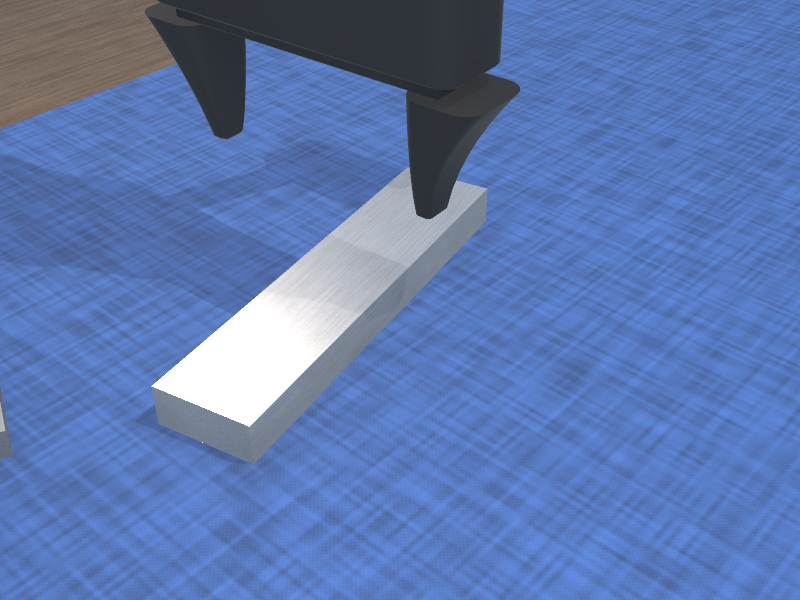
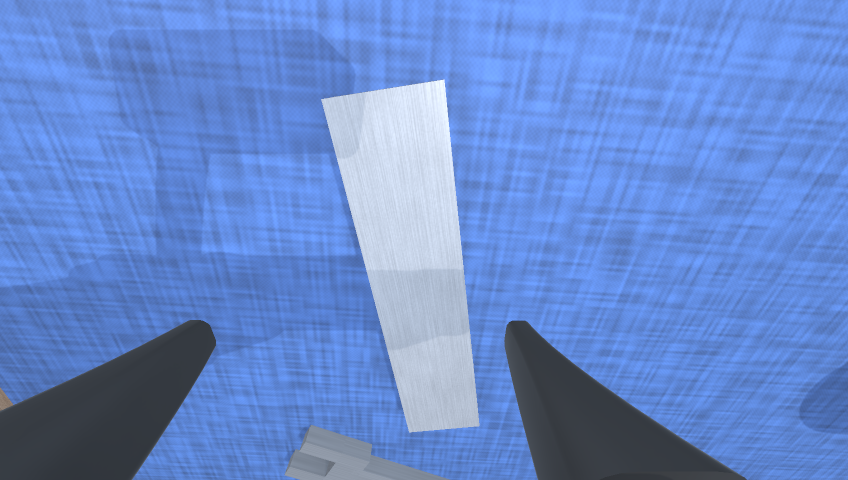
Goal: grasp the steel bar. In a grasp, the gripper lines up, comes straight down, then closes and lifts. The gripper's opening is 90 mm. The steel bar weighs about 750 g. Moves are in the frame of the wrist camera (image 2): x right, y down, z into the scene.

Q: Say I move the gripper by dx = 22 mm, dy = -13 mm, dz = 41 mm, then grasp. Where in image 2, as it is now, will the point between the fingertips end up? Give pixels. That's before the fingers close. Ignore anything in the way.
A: (429, 275)

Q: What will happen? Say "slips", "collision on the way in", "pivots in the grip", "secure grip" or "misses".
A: secure grip
